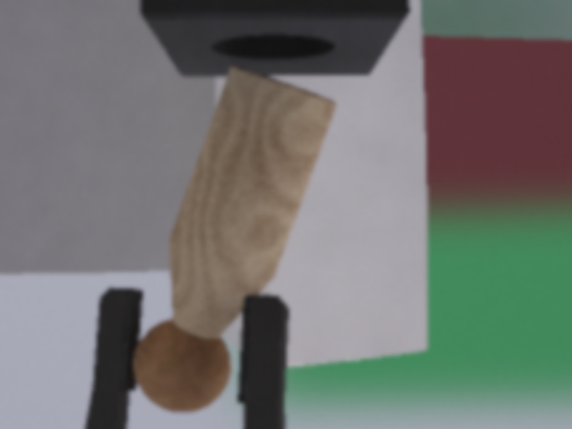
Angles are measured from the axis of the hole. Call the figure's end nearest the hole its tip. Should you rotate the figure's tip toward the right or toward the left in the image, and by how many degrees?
Toward the left, 20°
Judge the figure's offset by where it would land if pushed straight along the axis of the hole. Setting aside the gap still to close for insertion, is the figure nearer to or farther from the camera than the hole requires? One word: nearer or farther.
farther
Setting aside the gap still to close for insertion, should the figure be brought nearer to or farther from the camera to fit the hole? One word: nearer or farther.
nearer
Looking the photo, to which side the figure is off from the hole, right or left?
Right
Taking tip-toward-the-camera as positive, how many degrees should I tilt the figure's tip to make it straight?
-8 degrees
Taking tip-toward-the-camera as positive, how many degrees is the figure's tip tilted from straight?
8 degrees
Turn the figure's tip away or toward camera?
away
